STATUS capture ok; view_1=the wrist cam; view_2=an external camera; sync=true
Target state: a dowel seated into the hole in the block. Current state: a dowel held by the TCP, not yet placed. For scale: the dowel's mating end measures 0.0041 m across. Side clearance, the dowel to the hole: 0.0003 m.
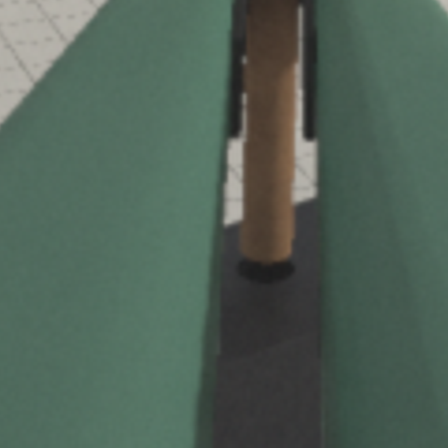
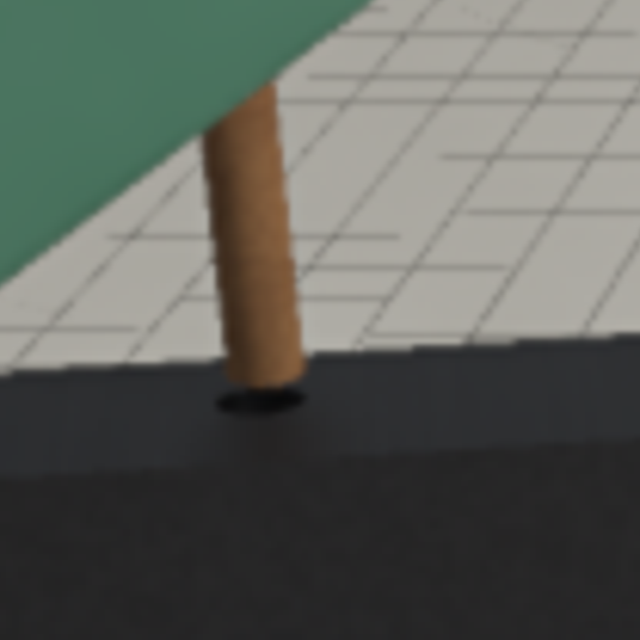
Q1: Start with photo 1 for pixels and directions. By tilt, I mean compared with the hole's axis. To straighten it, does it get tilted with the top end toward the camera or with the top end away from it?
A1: Top away
